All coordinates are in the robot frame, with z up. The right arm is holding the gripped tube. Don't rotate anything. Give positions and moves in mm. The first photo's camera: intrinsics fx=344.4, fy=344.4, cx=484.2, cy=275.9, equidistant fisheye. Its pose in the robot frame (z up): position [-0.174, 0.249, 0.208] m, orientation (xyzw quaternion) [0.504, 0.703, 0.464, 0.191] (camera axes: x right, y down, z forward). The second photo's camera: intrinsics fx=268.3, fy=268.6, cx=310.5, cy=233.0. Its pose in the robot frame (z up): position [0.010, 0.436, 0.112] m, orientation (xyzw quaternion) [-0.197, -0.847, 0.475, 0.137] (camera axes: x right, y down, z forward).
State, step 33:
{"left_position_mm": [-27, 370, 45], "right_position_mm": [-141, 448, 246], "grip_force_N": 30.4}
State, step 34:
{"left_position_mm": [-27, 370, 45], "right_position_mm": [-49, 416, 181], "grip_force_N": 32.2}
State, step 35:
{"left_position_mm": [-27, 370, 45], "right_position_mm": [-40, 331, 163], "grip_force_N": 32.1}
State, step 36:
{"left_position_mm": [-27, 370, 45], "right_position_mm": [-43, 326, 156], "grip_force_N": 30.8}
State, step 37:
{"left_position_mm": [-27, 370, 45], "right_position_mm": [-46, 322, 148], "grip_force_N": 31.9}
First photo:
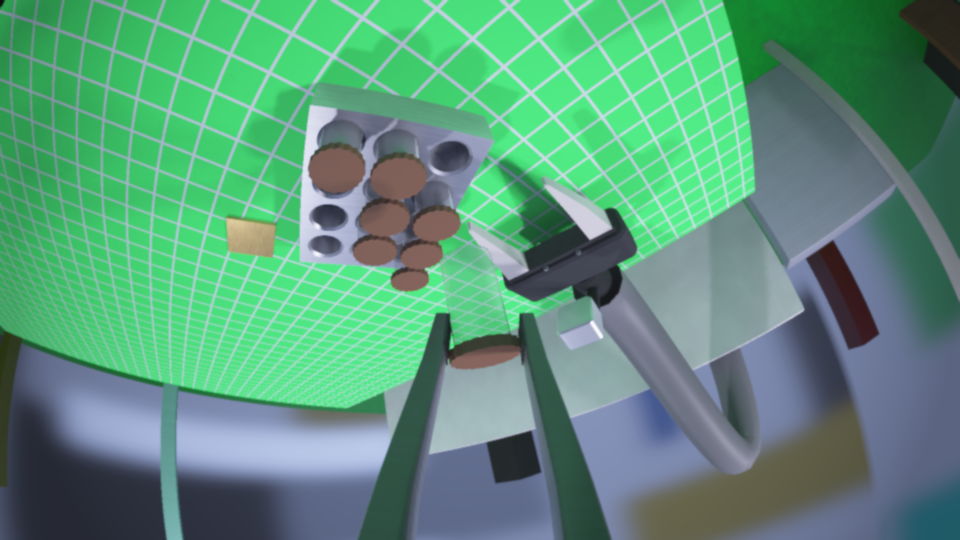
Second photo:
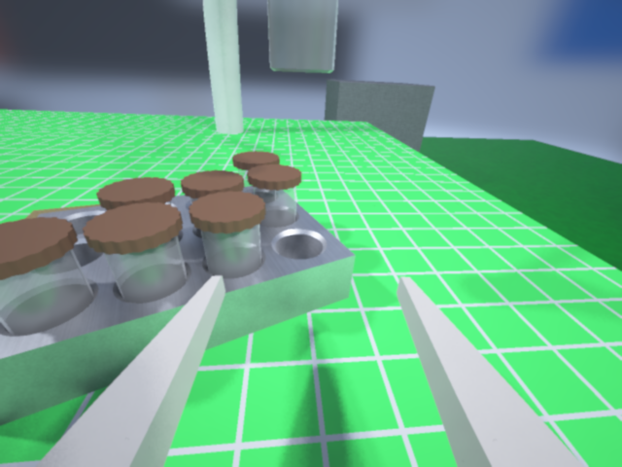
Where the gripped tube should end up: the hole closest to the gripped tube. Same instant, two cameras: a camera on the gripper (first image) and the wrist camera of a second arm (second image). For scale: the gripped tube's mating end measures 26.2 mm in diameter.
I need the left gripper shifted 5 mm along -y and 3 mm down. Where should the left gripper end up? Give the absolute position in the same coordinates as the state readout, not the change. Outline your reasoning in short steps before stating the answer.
Now at [-27, 370, 45]
Move by [0, -5, -3]
x: -27 + 0 = -27
y: 370 - 5 = 365
z: 45 - 3 = 42
Answer: [-27, 365, 42]
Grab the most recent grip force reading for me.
31.9 N
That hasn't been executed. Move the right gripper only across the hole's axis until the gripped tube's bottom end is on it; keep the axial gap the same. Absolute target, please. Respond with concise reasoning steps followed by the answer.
Now at [-46, 322, 148]
Move by [1, 4, 0]
x: -46 + 1 = -45
y: 322 + 4 = 326
z: 148 + 0 = 148
Answer: [-45, 326, 148]
